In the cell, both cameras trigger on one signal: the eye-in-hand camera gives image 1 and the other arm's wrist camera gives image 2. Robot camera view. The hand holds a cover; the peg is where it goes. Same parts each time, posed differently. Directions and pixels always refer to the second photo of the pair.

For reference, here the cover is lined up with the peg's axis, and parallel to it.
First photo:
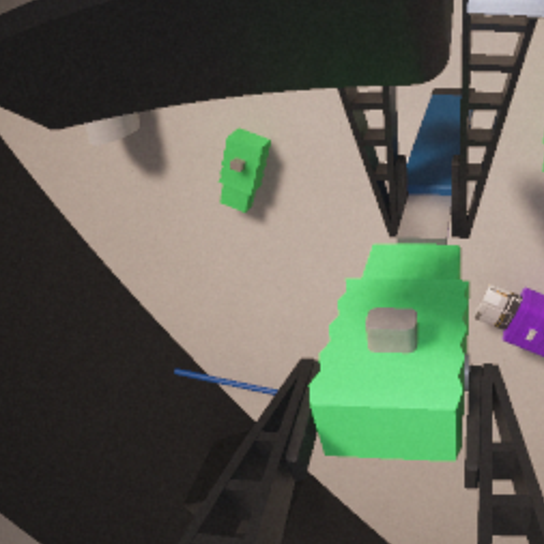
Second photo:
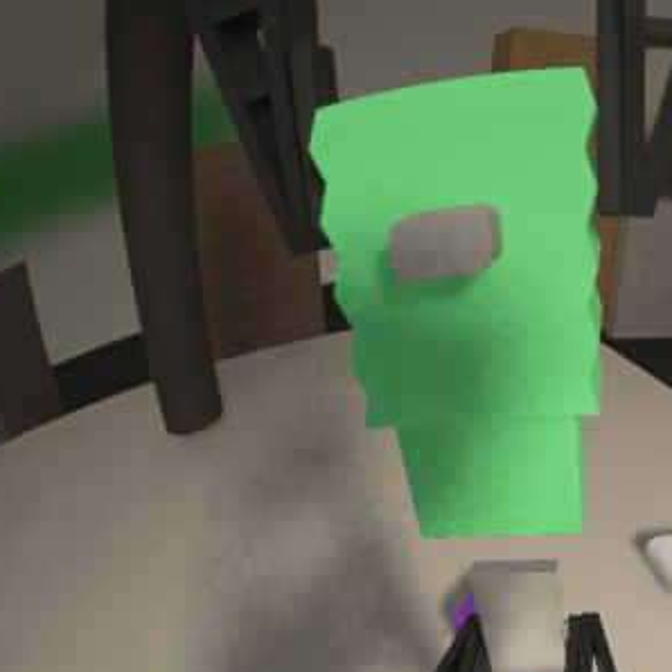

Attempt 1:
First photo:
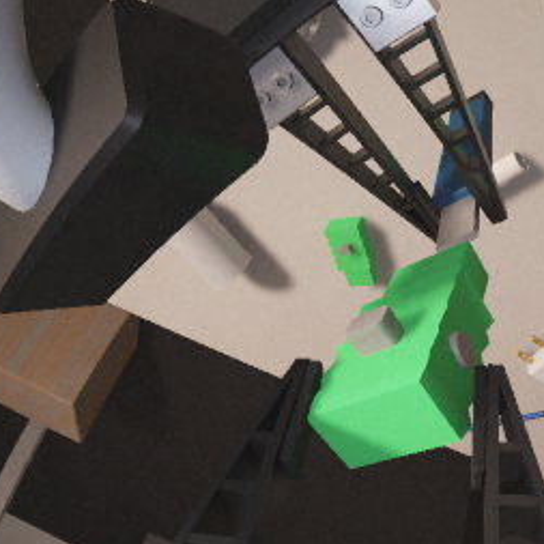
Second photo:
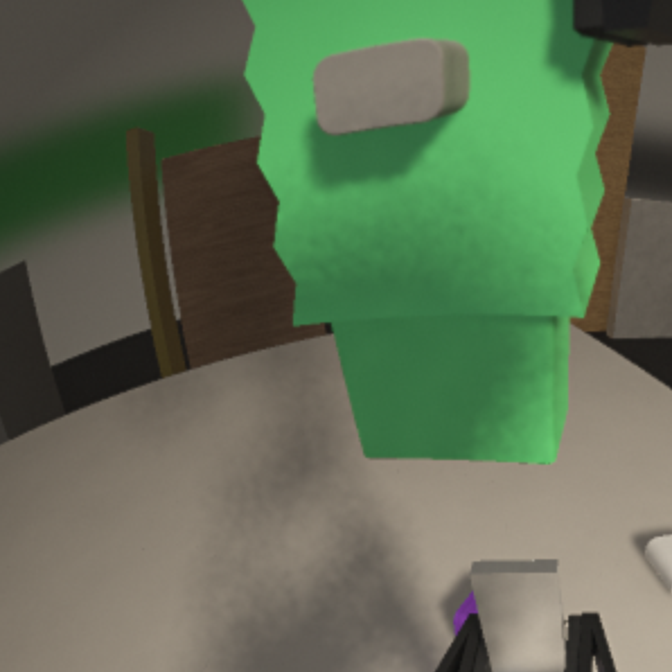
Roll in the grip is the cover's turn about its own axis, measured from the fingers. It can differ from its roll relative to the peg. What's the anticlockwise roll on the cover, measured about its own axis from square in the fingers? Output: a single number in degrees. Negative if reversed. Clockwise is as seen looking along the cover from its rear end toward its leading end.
29.1
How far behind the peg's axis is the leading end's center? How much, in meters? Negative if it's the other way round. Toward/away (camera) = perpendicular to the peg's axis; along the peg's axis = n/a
-0.0055
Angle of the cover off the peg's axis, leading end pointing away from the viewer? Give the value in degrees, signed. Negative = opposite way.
8.1
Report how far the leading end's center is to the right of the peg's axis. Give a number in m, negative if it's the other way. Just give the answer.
-0.0028
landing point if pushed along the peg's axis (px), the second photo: x=496, y=598

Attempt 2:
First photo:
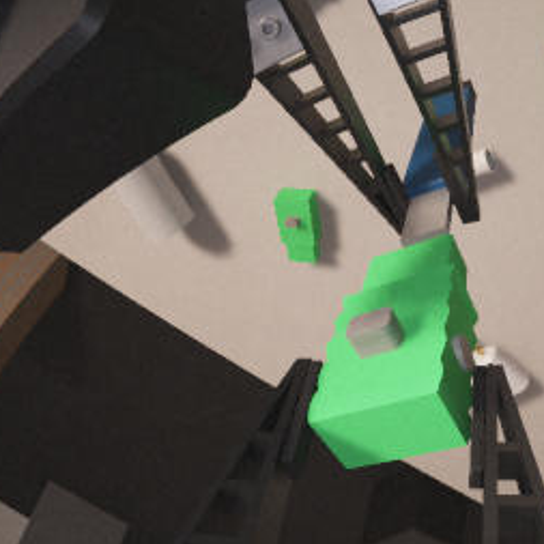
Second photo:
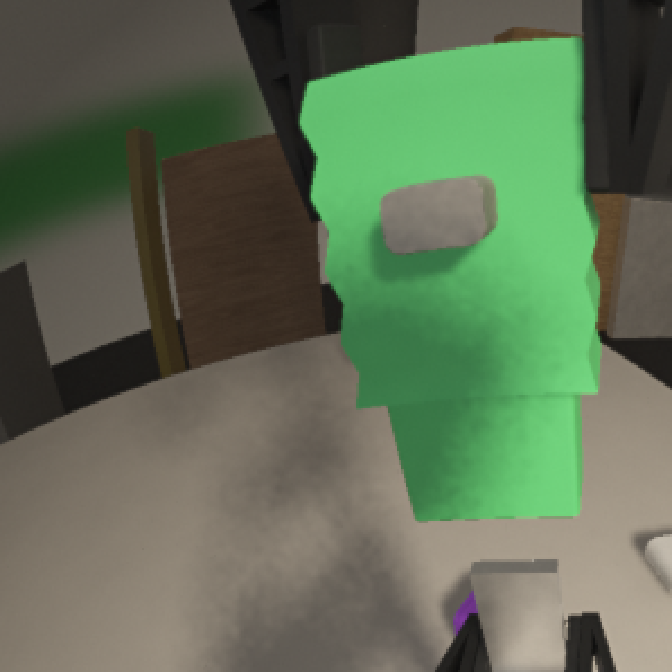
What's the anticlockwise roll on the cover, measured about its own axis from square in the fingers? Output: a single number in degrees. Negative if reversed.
21.2
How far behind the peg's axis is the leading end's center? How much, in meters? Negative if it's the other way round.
-0.0003
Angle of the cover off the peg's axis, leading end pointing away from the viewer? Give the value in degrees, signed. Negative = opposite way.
0.7
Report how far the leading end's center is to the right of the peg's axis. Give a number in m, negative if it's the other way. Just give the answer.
-0.0002
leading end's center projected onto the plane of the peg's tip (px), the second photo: x=512, y=568

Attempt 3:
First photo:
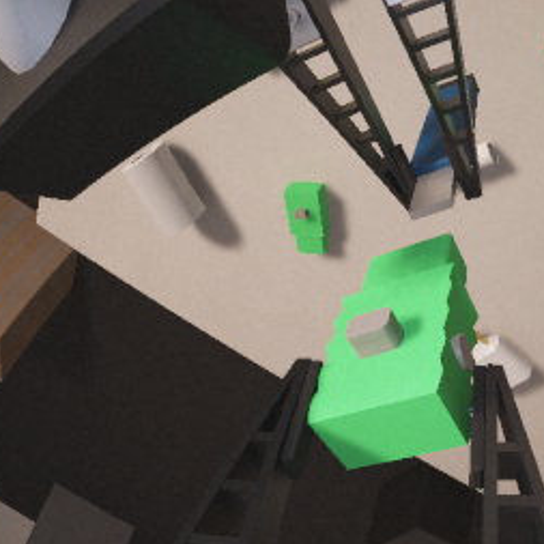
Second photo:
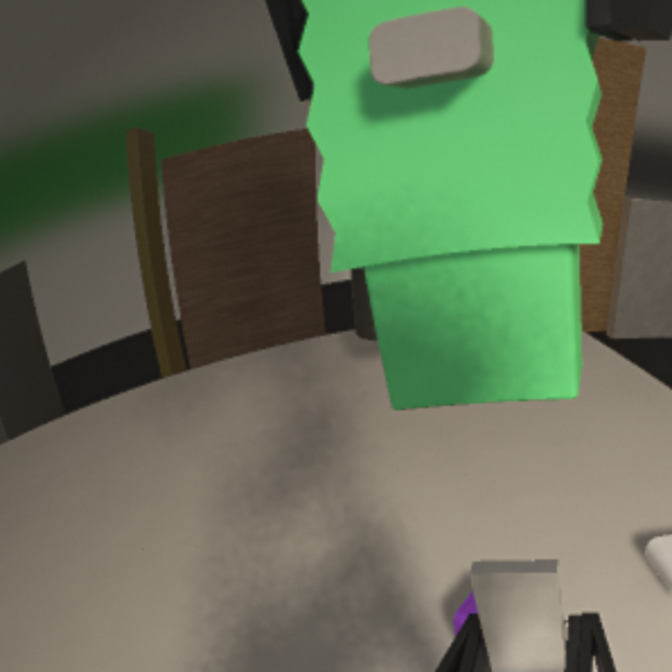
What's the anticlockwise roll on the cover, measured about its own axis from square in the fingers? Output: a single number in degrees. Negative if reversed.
21.7
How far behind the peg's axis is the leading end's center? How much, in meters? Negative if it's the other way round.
-0.0002
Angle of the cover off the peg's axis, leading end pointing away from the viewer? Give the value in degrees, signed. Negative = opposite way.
0.0
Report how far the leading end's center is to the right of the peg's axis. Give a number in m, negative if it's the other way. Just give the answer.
0.0001
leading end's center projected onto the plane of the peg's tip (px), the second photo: x=514, y=567
